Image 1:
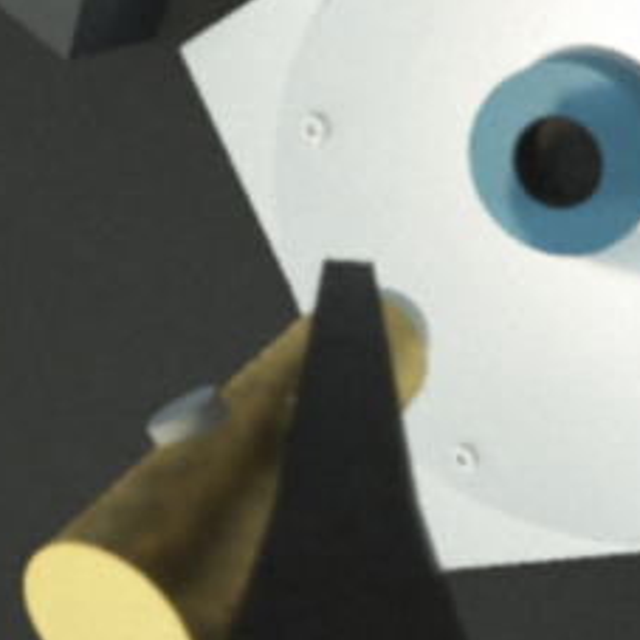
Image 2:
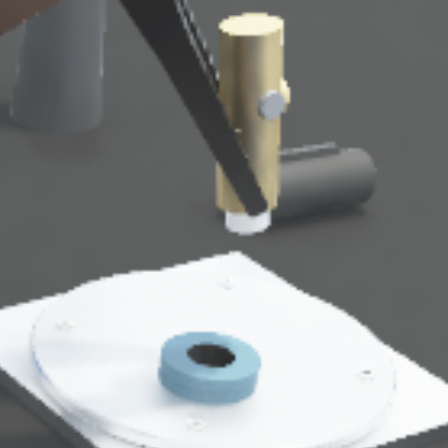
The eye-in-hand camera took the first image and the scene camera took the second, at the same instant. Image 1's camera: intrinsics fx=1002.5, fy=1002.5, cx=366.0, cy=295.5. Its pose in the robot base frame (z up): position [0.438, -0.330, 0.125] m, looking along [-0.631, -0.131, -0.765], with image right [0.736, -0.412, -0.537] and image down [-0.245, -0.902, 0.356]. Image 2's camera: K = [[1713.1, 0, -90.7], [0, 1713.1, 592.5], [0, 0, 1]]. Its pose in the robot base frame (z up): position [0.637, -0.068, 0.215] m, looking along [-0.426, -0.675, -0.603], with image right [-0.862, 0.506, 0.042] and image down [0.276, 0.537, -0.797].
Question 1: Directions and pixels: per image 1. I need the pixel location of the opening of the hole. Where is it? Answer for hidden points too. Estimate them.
[556, 163]
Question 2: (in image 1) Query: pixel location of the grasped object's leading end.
[386, 329]
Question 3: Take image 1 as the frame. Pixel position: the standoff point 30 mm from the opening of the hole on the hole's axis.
[435, 241]
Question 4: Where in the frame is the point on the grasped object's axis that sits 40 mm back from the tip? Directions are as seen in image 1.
[169, 562]
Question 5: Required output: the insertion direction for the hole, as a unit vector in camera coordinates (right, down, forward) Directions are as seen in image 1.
[0.54, -0.36, 0.76]
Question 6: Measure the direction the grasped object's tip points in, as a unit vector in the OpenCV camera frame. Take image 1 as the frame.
[0.42, -0.40, 0.82]
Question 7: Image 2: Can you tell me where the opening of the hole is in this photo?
[211, 355]
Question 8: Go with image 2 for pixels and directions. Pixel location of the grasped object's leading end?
[247, 224]
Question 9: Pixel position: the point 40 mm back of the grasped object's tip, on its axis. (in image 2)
[250, 57]
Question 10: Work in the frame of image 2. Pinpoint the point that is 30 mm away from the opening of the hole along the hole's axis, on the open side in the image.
[230, 240]
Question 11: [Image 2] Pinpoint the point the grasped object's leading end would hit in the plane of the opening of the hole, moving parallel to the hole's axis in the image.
[228, 332]
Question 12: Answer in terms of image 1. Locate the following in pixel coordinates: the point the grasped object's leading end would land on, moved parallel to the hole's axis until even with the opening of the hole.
[504, 243]
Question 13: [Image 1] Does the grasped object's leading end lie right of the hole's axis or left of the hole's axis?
left
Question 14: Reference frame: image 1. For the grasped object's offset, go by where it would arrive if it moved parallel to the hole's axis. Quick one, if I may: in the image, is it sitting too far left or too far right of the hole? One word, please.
left
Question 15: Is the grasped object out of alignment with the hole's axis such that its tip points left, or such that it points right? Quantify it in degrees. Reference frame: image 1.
left, 8 deg
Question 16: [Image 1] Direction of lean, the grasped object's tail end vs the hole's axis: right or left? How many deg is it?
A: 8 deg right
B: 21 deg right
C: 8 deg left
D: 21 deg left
A
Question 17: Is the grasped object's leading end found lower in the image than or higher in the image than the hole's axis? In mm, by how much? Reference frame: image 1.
lower, 11.6 mm
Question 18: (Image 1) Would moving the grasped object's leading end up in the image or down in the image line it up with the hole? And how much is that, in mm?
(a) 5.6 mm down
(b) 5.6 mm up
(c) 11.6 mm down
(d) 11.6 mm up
d
